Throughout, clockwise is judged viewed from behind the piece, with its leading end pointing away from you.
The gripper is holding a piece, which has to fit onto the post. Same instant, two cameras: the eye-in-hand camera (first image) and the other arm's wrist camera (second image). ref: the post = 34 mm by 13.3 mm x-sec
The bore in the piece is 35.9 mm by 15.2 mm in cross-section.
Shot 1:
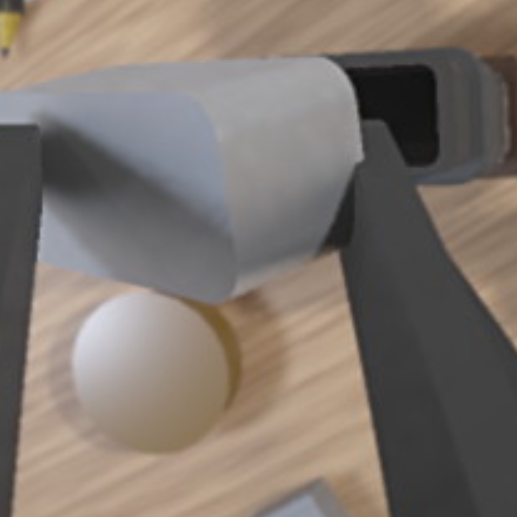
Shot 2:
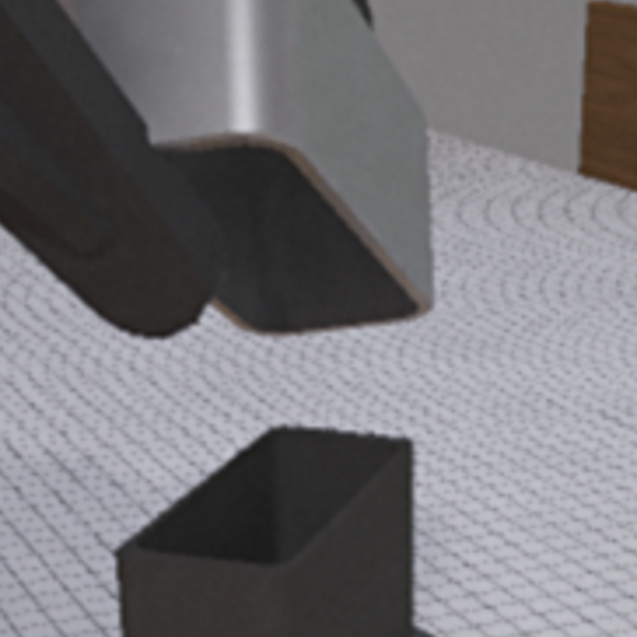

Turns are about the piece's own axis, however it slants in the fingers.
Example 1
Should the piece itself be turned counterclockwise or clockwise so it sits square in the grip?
clockwise
